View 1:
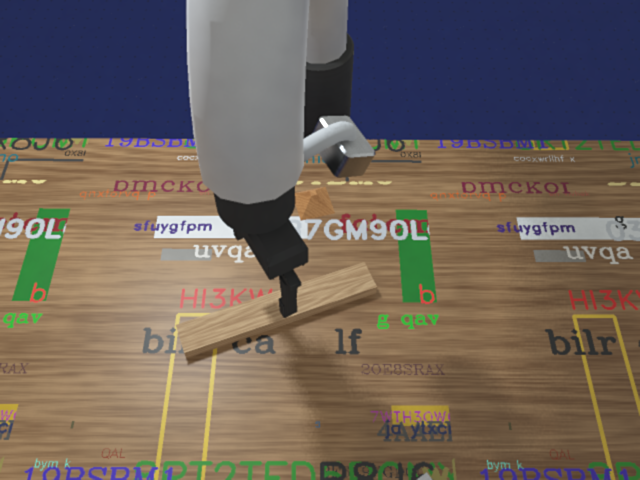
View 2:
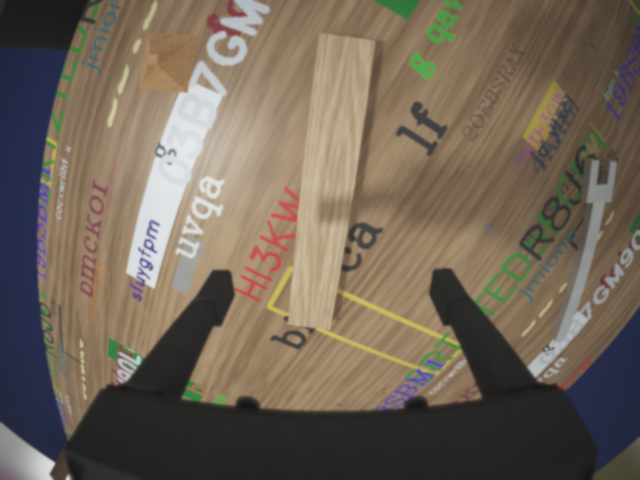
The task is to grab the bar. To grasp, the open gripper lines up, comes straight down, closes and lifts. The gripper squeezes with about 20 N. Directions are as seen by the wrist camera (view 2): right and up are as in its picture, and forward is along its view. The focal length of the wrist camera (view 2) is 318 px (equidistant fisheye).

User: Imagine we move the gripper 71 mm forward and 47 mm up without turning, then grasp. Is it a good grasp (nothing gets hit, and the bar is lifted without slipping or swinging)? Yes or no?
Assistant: Yes

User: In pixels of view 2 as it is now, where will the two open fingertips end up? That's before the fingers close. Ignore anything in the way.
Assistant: (263, 193) and (390, 191)
